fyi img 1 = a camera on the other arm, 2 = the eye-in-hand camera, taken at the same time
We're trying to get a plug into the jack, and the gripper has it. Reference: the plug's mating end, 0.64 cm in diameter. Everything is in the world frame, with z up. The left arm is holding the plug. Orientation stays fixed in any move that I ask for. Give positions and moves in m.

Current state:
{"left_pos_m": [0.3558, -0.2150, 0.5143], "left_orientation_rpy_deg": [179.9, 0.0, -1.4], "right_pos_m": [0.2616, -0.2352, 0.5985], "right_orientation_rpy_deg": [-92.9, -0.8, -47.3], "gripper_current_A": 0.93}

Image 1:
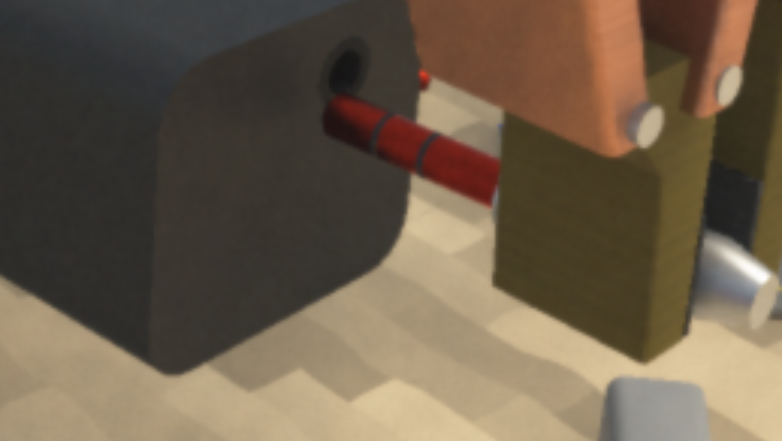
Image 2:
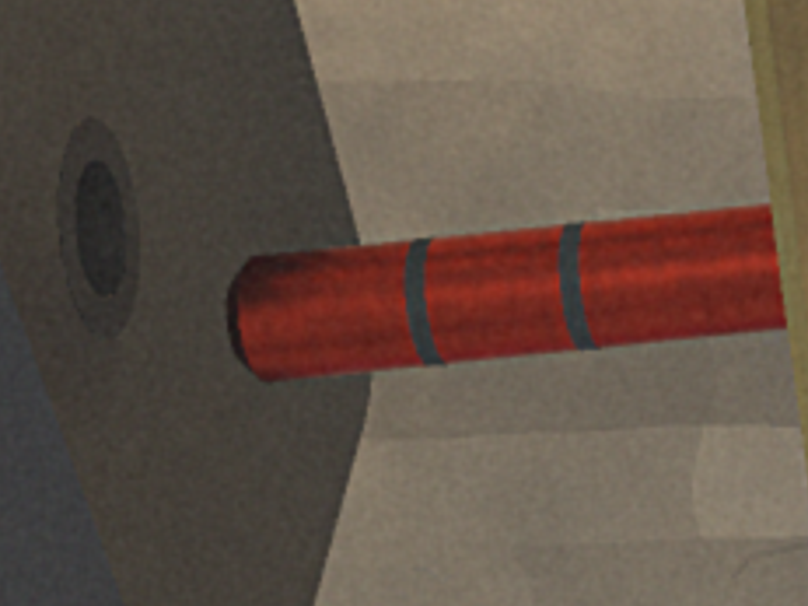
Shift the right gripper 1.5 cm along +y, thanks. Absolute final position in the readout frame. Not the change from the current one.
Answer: [0.2616, -0.2202, 0.5985]
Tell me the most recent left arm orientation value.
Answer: [179.9, 0.0, -1.4]
